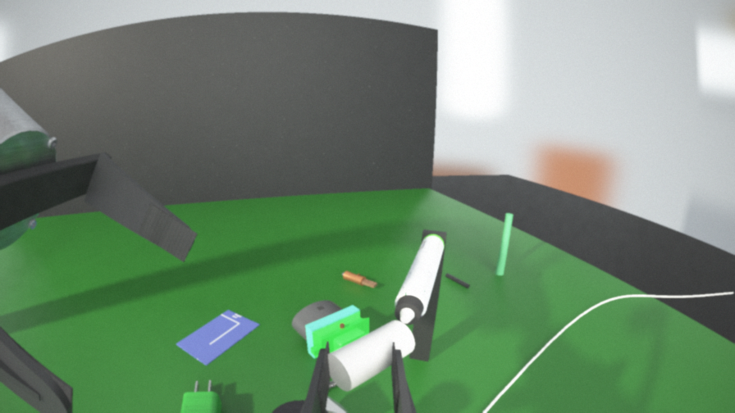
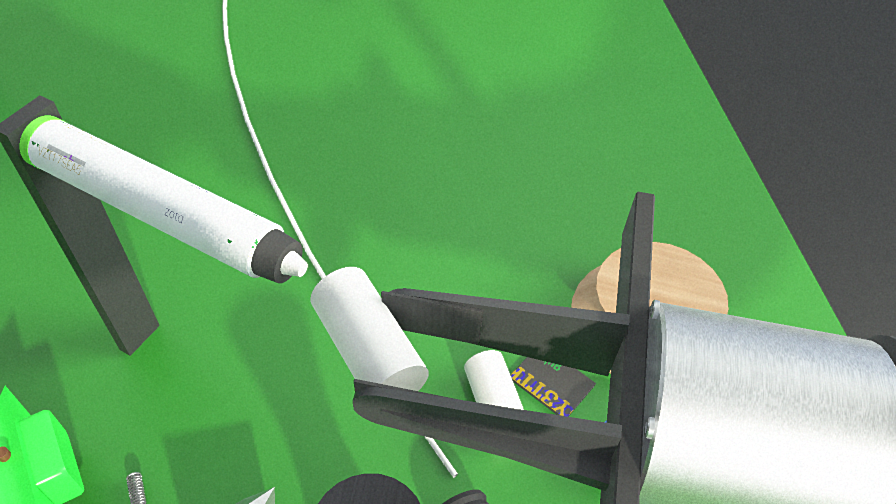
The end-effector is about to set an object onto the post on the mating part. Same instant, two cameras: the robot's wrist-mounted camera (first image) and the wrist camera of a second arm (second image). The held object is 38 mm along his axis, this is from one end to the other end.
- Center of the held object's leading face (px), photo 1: x=400, y=337
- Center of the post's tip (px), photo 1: x=405, y=319
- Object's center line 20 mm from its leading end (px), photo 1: x=370, y=355
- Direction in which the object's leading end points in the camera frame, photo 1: [0.74, -0.18, 0.65]
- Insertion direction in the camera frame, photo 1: [0.31, -0.27, 0.91]
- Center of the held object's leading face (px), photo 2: x=338, y=288
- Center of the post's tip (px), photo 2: x=302, y=269
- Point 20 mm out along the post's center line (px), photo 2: x=358, y=297
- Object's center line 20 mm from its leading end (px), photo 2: x=369, y=338
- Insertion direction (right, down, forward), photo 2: [-0.87, -0.40, 0.28]
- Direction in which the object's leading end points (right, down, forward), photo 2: [-0.51, -0.68, 0.53]
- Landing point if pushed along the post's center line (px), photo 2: x=305, y=272
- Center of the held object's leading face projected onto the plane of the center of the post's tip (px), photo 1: x=406, y=323
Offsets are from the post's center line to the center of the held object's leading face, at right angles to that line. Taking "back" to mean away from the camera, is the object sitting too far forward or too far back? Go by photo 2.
too far back
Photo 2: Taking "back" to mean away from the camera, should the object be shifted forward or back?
forward
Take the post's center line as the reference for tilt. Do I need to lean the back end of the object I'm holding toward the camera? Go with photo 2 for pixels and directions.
No.
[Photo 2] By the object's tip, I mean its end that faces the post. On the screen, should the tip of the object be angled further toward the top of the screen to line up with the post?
No
